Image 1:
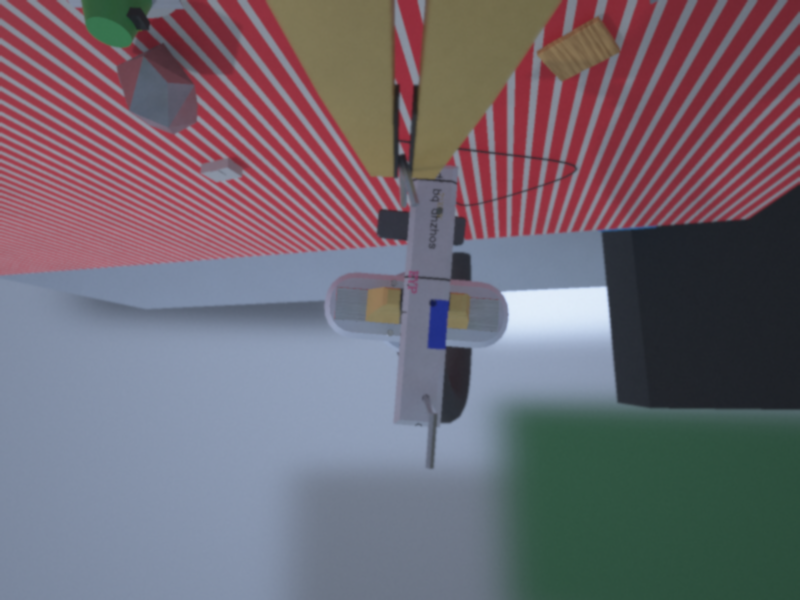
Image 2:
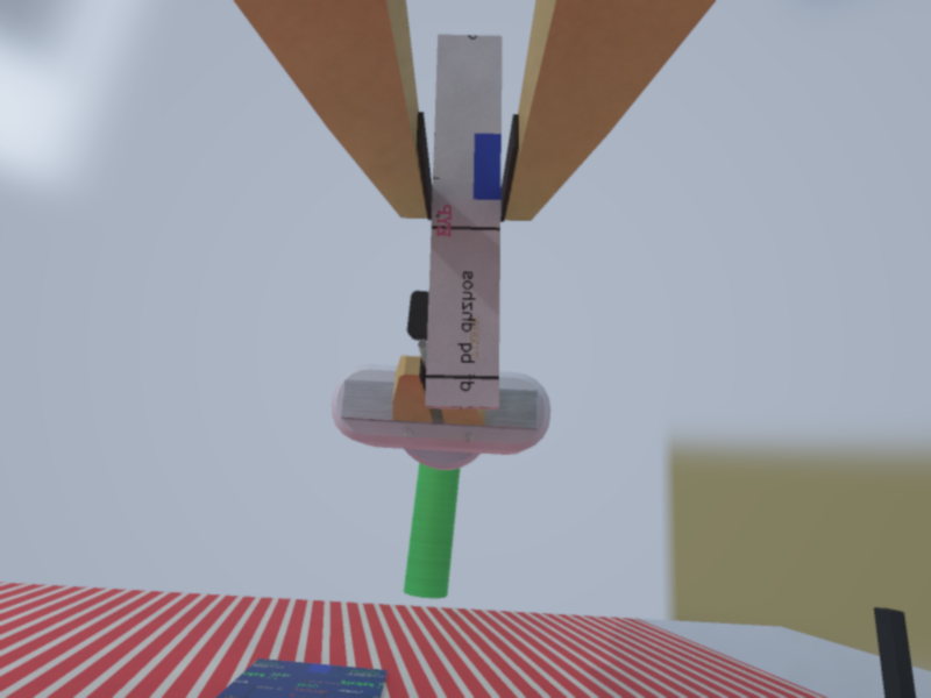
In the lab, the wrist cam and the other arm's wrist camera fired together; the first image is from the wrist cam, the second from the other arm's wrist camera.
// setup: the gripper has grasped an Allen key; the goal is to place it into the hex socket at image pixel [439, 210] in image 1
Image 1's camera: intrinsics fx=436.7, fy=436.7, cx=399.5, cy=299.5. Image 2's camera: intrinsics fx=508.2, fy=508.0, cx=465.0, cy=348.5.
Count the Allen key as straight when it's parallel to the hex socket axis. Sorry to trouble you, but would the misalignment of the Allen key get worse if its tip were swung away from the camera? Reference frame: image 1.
No

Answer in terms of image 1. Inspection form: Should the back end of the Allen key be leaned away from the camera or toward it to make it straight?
The back end should be leaned 2.1° toward the camera.

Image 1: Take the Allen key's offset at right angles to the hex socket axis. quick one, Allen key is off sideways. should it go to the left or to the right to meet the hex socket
to the right
